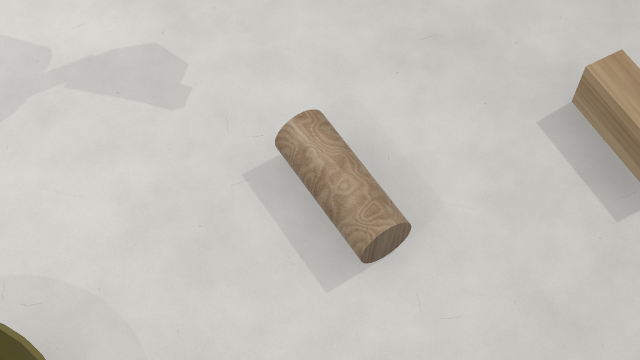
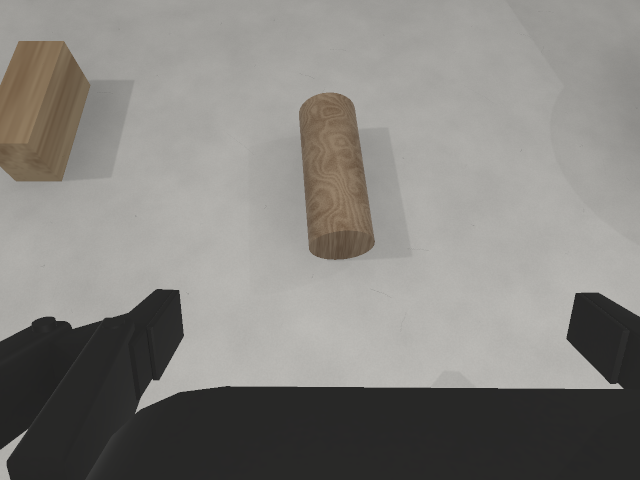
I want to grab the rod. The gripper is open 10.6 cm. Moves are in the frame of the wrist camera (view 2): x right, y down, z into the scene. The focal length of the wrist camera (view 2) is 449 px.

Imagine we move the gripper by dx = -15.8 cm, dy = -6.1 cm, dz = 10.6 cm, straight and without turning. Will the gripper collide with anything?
No.

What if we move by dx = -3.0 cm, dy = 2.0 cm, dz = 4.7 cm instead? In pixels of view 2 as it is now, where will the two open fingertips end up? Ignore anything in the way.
[139, 346] and [420, 348]

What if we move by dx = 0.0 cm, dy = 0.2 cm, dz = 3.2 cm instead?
[210, 303] and [517, 305]
